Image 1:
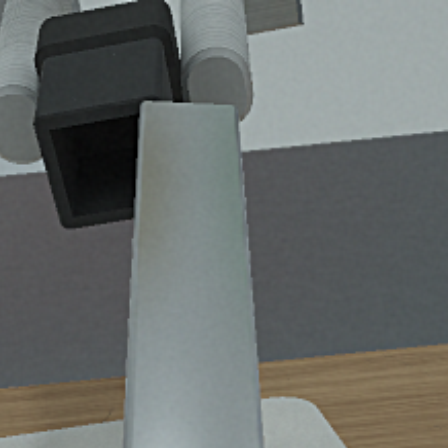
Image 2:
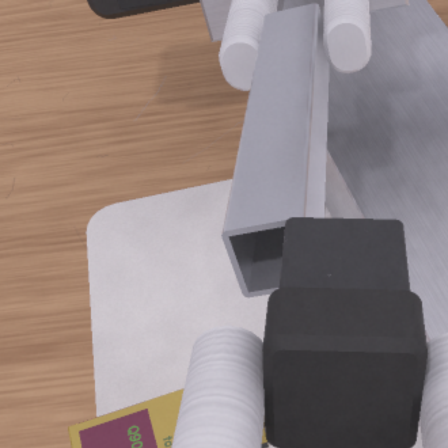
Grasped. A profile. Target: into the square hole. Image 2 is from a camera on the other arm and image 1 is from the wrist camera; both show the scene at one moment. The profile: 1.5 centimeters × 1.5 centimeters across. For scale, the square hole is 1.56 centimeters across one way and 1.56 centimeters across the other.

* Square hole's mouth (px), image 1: (109, 166)
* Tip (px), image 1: (186, 149)
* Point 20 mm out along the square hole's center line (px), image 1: (104, 234)
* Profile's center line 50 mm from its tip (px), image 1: (188, 332)
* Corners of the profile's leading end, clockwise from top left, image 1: (140, 100), (239, 105), (230, 195), (136, 190)
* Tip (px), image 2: (272, 259)
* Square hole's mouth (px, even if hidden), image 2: (342, 266)
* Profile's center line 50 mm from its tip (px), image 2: (287, 127)
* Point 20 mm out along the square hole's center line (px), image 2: (342, 207)
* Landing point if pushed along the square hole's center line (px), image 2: (272, 260)
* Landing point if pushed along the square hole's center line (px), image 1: (186, 148)

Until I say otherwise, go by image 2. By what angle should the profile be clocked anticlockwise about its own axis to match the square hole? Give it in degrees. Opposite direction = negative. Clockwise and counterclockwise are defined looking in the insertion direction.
14

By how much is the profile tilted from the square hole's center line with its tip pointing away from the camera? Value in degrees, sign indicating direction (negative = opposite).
1

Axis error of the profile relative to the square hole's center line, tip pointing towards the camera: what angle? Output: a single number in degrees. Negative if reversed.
-1

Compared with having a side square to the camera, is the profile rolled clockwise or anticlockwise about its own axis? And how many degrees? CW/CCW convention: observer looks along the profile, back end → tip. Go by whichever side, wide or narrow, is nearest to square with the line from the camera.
Clockwise, 20°

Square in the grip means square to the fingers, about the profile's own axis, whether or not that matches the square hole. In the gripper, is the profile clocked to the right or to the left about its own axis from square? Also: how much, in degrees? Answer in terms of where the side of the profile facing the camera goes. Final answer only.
Left, 2°

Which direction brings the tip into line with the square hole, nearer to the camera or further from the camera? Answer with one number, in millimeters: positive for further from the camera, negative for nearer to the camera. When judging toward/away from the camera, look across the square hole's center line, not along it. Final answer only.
0.4

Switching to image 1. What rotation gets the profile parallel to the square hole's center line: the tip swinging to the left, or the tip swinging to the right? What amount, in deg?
0°
